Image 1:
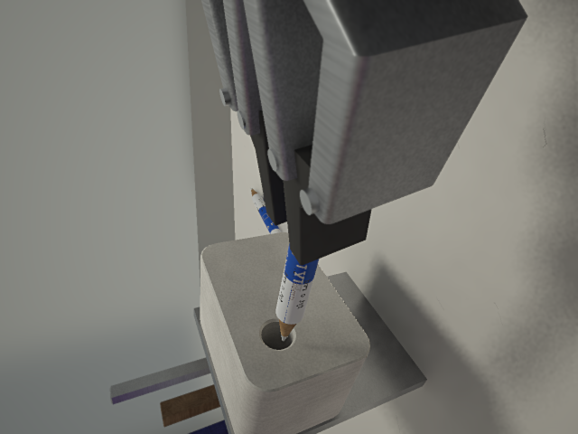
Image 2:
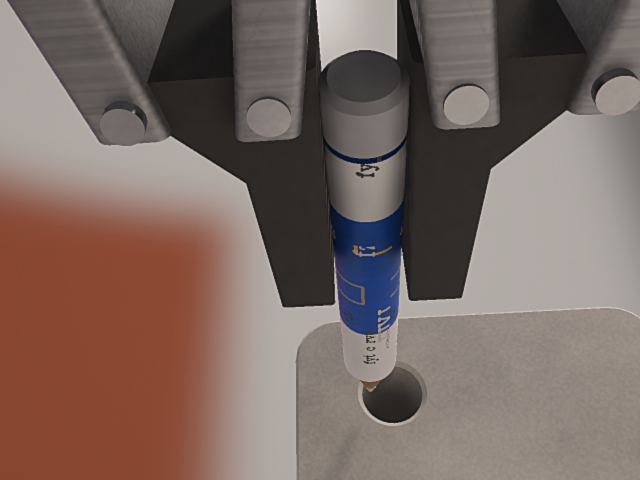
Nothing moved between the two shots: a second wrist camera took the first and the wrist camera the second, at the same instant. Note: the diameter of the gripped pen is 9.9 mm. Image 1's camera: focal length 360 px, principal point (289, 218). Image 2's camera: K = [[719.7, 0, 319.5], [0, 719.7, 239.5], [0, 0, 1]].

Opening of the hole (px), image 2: (392, 392)
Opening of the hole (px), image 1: (277, 333)
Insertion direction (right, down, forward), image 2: [0.07, 0.55, 0.83]
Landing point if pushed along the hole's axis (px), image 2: (370, 393)
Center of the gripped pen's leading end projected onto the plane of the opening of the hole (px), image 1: (282, 343)
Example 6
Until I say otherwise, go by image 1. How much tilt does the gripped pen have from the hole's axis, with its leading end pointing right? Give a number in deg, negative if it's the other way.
0
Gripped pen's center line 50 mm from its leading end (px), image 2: (367, 263)
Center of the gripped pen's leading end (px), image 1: (283, 340)
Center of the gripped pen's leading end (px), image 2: (370, 389)
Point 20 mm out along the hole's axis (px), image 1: (285, 299)
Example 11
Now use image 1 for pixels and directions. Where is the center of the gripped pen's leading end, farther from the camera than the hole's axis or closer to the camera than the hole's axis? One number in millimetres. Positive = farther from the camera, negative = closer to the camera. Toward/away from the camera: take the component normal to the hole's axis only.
-3.7
